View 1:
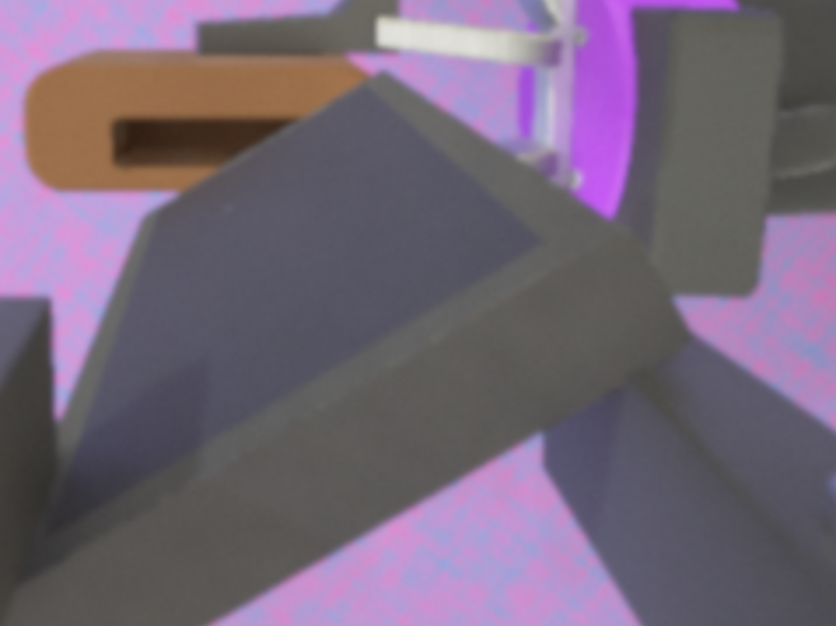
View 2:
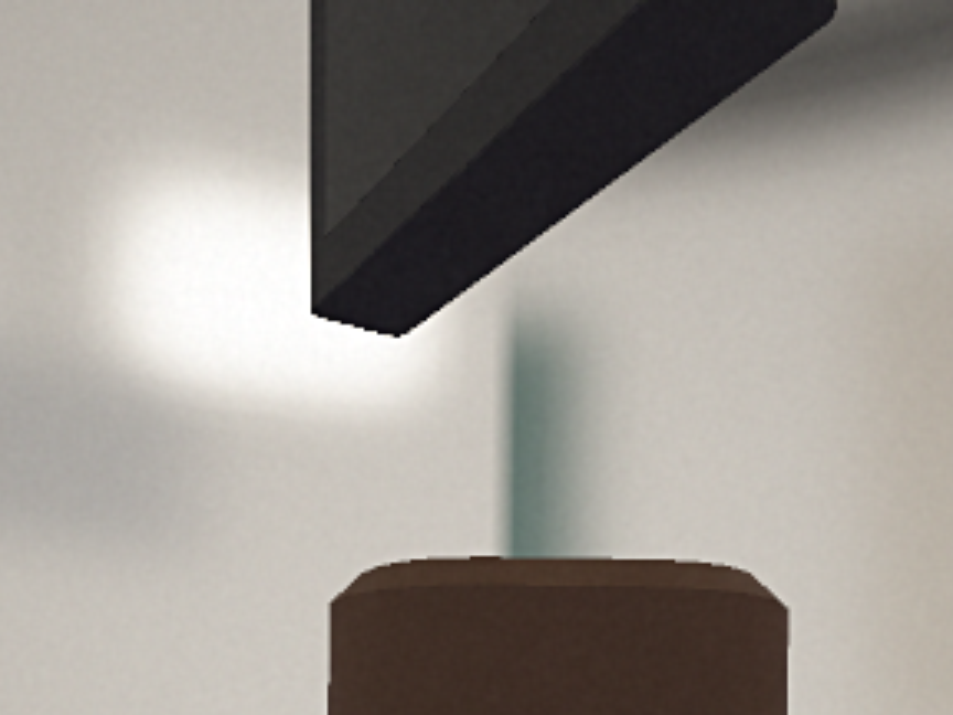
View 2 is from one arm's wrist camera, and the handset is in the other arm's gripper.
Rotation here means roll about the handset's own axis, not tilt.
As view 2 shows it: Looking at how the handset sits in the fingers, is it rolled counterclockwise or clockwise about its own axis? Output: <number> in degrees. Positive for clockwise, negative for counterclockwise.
31
